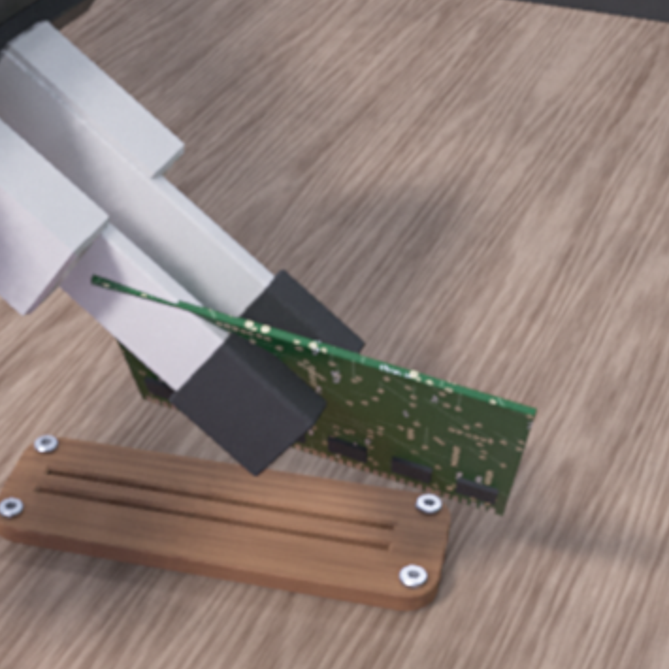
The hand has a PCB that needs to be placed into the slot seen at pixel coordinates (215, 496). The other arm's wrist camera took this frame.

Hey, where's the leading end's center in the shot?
[317, 453]
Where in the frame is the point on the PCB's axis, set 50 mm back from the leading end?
[308, 374]
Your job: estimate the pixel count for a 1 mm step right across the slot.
4.2
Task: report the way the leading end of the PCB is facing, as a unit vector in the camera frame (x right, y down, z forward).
[0.16, 0.31, 0.94]
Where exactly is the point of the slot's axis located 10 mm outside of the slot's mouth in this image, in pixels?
[215, 464]
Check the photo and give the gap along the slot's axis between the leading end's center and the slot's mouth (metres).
0.0213 m
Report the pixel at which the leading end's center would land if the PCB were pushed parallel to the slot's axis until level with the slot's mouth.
[314, 524]
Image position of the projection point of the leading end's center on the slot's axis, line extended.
[214, 426]
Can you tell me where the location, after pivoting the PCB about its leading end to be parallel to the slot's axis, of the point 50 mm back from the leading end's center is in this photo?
[327, 260]
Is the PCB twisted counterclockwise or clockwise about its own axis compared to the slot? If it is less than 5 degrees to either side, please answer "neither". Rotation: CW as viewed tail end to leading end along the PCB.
clockwise
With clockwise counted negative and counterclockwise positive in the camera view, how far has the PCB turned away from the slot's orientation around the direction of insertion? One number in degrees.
-8°
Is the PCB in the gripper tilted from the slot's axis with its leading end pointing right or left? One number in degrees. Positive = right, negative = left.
+4
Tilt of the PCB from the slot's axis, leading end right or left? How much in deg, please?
right, 4 degrees
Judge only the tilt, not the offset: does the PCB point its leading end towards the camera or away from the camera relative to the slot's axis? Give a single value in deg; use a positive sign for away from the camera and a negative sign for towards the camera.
+34
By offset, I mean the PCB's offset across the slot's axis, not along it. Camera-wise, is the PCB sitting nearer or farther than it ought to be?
nearer
